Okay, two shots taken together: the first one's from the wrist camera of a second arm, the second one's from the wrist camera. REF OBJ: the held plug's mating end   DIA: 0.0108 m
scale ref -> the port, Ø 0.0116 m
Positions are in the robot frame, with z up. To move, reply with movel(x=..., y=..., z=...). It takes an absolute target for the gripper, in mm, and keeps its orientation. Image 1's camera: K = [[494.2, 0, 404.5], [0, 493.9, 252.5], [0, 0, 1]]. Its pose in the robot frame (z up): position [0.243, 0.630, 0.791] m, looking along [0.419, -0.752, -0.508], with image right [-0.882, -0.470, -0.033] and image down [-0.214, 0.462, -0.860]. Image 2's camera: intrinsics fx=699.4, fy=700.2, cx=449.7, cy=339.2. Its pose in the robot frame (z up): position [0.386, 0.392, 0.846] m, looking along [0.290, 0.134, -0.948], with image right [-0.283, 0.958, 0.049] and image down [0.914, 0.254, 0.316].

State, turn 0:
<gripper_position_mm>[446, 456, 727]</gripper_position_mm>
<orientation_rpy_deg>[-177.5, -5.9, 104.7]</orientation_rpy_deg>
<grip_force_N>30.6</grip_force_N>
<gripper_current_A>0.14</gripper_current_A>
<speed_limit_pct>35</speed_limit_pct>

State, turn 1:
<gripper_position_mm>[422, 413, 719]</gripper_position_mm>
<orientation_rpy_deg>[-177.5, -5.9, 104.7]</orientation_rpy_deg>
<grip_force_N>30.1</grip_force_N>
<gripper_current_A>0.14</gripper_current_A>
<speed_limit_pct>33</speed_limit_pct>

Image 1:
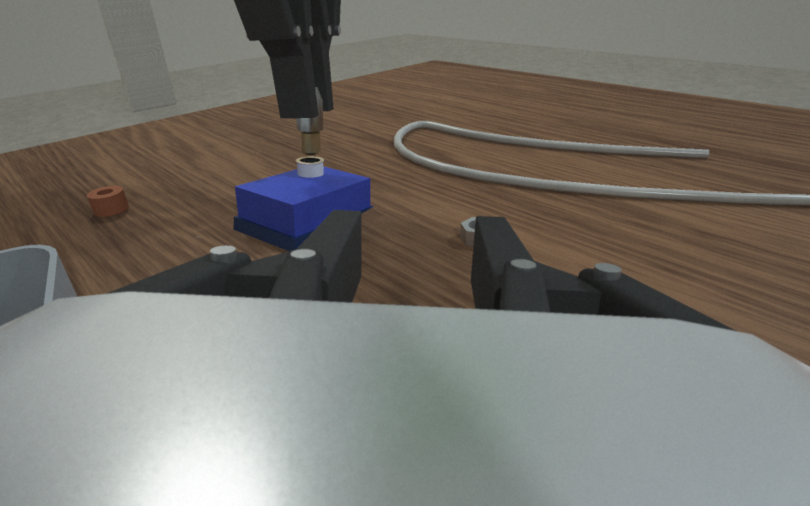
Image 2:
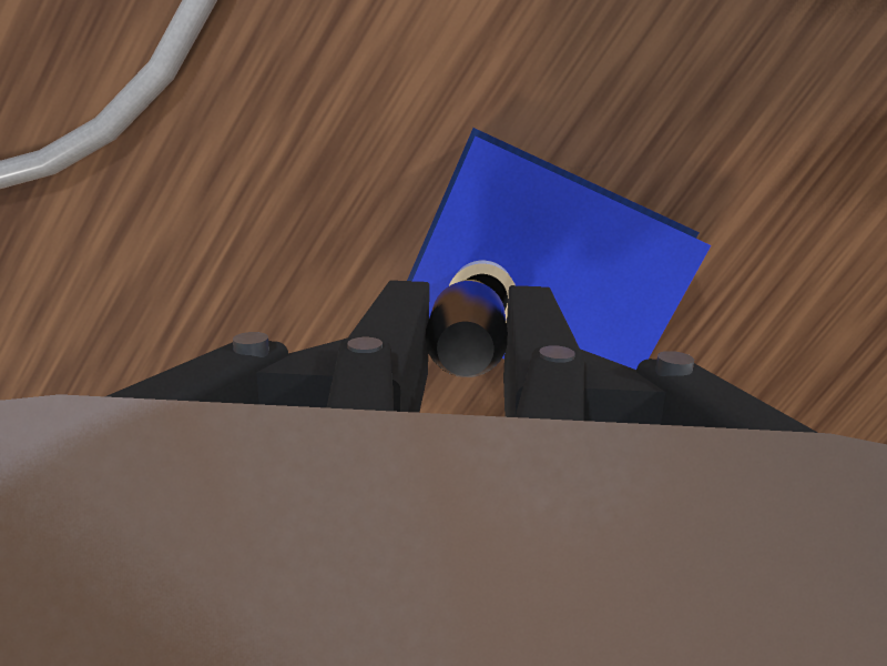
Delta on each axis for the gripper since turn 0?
[-24, -43, -8]
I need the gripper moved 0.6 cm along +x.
movel(x=428, y=413, z=719)
